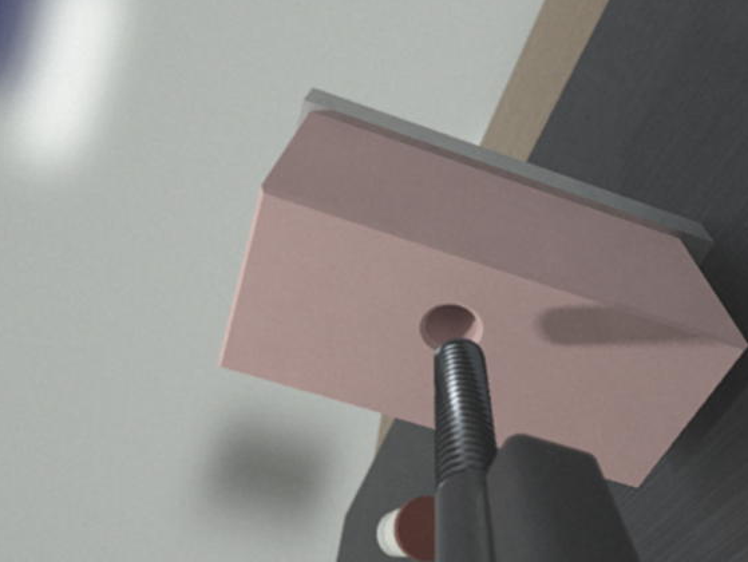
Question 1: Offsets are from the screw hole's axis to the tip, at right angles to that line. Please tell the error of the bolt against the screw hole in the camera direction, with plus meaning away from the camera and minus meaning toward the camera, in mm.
-0.7 mm

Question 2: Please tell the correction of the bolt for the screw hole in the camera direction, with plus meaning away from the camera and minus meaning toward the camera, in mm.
+0.7 mm

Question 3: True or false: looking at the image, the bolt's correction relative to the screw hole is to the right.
False

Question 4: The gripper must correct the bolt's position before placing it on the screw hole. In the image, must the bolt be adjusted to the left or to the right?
To the left

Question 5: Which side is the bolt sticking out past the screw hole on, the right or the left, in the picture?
right

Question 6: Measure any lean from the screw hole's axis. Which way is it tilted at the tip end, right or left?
left

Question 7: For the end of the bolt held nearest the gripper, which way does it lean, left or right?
right

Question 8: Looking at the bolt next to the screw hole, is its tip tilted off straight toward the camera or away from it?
Its tip is tilted off away from the camera.
